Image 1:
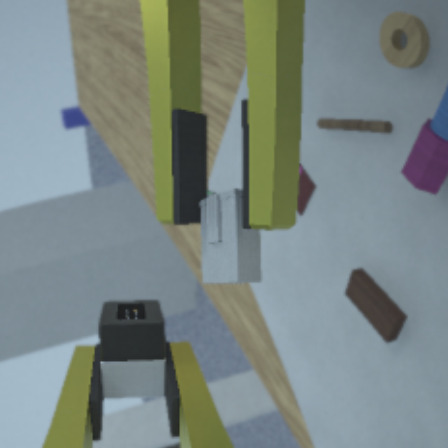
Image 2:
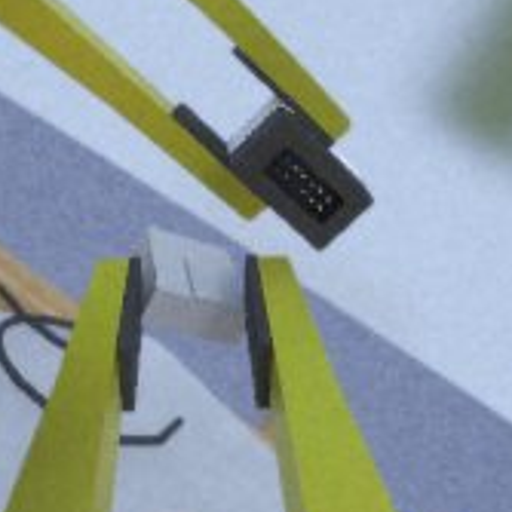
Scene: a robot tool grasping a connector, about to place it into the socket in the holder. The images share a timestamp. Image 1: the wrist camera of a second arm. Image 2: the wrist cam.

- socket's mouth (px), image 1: (131, 310)
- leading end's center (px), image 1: (230, 283)
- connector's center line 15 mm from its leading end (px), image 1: (229, 233)
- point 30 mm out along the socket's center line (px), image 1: (128, 218)
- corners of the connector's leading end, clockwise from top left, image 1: (201, 283), (237, 283), (262, 282), (225, 283)
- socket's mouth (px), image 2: (304, 186)
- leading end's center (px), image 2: (181, 252)
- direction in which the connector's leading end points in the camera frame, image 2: [-0.19, -0.58, 0.79]
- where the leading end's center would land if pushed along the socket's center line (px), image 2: (181, 233)
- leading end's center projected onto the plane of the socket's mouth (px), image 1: (229, 318)

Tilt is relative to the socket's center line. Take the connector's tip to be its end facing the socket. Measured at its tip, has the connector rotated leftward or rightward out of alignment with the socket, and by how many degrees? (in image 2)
Leftward, 6°

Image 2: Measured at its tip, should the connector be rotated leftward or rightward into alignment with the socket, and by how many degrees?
Rightward, 6°

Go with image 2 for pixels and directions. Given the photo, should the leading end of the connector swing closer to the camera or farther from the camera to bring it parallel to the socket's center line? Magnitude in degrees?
9° farther

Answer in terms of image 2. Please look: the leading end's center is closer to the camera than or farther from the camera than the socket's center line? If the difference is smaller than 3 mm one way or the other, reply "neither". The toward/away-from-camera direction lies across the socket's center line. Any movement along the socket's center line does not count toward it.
farther

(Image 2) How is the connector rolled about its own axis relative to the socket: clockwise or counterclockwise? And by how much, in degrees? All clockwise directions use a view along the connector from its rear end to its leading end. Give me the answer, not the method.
19° counterclockwise

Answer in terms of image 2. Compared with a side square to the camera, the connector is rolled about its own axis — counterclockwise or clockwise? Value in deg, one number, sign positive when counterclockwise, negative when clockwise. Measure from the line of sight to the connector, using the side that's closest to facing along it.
-35

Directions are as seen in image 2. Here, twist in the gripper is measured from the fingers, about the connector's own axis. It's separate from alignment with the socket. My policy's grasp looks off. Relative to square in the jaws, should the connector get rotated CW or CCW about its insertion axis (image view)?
CCW
